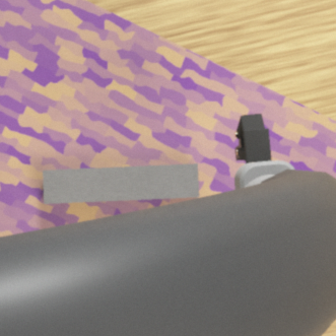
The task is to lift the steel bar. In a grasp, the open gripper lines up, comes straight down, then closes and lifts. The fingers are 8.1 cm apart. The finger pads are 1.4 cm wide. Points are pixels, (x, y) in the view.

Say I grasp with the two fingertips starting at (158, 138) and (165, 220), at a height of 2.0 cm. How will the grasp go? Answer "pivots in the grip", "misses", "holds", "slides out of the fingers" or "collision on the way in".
misses
